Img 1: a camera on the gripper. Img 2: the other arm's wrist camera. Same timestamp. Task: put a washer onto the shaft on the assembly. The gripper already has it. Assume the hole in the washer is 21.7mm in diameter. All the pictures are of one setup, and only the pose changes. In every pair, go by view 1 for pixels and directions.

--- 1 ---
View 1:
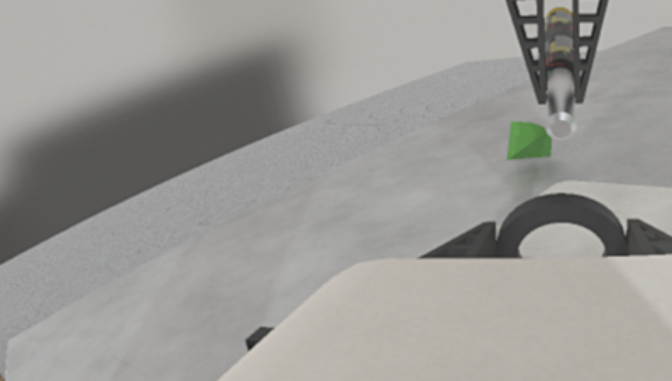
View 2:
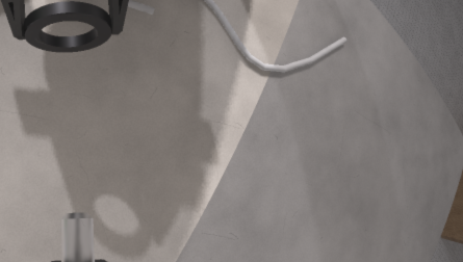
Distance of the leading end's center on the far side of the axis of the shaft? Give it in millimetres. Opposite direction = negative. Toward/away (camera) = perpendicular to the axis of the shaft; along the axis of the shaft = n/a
0

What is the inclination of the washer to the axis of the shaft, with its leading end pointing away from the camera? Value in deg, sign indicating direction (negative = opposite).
0

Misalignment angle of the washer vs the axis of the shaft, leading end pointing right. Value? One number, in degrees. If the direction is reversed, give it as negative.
0

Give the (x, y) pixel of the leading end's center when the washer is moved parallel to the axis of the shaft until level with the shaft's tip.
(561, 128)

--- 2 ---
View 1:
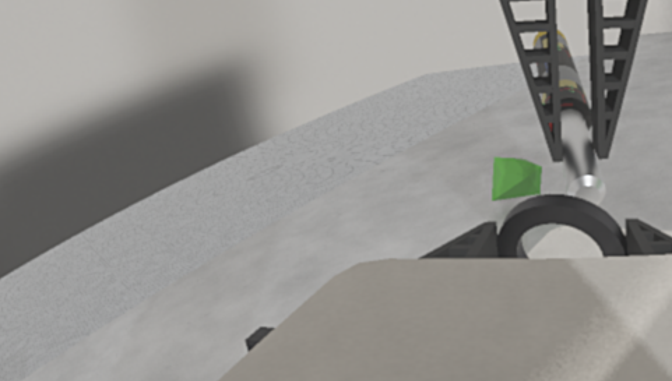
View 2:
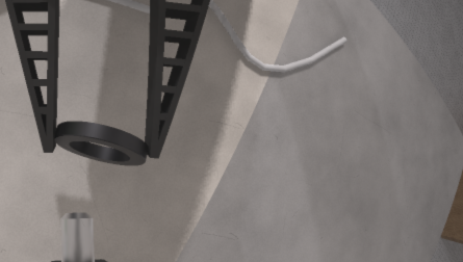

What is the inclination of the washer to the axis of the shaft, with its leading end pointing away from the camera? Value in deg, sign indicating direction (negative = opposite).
0

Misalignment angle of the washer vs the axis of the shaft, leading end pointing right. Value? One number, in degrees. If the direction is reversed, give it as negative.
17

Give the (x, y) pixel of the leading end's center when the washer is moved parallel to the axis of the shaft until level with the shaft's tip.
(556, 200)
